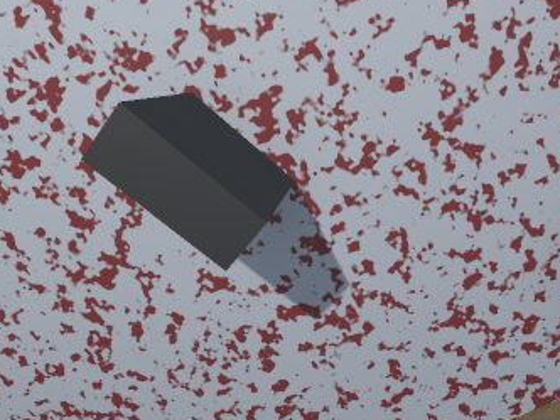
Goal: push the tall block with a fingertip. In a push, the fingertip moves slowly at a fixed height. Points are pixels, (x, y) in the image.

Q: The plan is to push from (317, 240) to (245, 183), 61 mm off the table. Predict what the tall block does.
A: It slides, and turns counterclockwise by about 15° (seen from above).
